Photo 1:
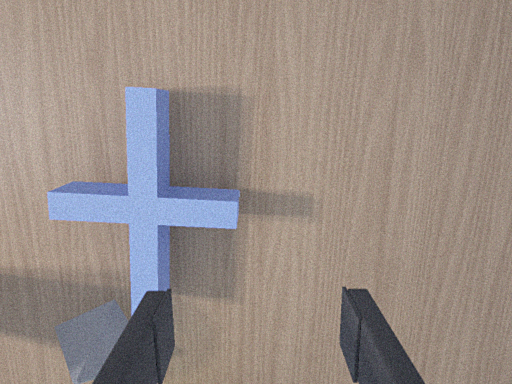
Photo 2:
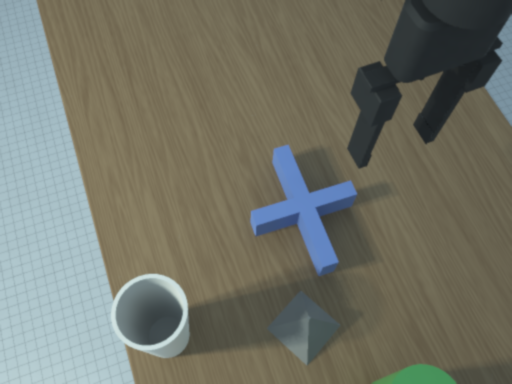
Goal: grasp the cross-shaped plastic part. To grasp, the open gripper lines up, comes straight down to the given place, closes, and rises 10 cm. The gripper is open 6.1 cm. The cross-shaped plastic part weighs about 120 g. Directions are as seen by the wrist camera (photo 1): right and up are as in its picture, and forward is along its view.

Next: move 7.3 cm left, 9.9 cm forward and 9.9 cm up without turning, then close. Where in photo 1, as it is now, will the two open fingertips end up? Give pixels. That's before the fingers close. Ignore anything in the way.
[95, 108] and [190, 107]

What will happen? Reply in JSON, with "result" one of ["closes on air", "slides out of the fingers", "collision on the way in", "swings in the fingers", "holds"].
{"result": "holds"}

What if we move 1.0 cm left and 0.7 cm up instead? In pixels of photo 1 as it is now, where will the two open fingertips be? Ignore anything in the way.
[145, 297] and [312, 295]

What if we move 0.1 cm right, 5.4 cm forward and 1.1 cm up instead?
[198, 259] and [317, 258]
